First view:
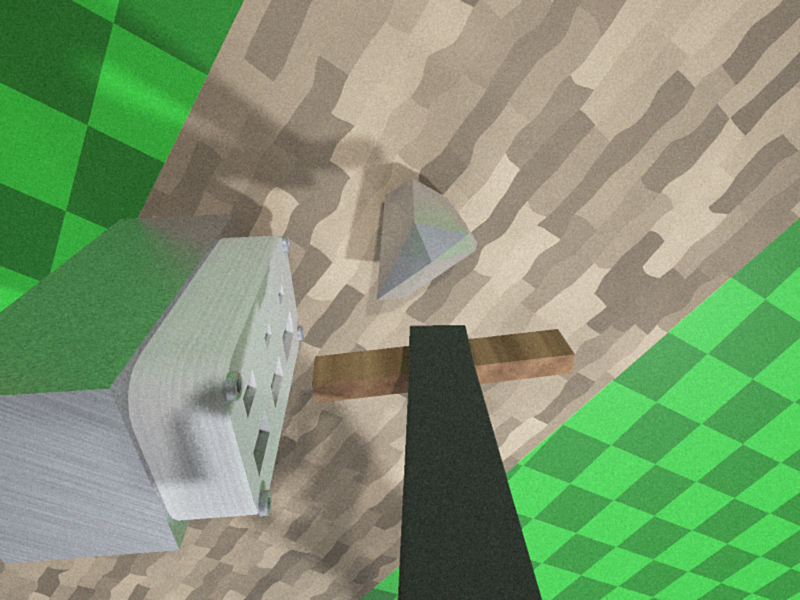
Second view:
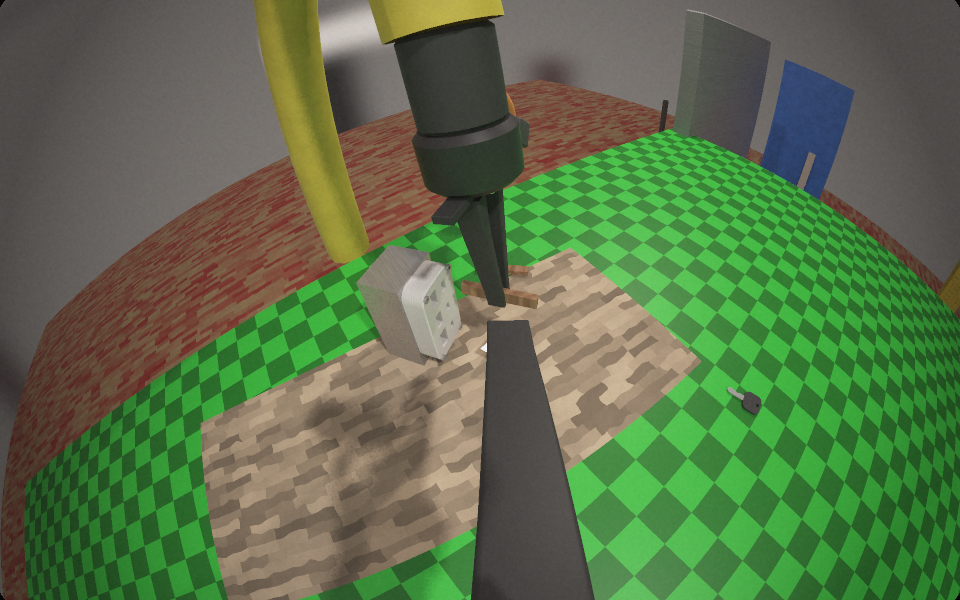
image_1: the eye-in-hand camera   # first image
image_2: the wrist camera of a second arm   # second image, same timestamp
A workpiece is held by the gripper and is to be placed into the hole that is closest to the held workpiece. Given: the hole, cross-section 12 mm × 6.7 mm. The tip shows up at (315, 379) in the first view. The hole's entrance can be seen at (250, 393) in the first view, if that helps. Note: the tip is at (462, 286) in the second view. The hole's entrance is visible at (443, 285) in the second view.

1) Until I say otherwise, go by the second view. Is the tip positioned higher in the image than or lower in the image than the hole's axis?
higher

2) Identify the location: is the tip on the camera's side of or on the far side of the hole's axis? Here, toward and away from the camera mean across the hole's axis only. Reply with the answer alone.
far side

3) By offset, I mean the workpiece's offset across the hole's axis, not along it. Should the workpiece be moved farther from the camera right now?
No

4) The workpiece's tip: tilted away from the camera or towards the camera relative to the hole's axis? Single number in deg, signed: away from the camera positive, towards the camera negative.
-3

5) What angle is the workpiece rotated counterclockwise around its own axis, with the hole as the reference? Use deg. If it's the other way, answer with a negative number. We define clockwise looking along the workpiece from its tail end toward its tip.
1
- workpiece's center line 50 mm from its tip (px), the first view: (500, 357)
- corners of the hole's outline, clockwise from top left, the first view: (252, 369), (256, 388), (247, 418), (242, 399)
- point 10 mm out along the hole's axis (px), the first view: (287, 390)
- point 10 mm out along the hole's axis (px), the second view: (453, 287)
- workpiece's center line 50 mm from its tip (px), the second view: (517, 297)
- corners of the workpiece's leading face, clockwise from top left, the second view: (463, 279), (464, 288), (462, 293), (460, 284)
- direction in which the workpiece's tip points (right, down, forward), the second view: [-0.94, -0.20, 0.28]
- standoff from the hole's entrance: 18 mm
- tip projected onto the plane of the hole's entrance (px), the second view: (445, 282)
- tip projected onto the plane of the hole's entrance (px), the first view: (247, 383)

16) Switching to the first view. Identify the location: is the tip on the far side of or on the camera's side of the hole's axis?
camera's side
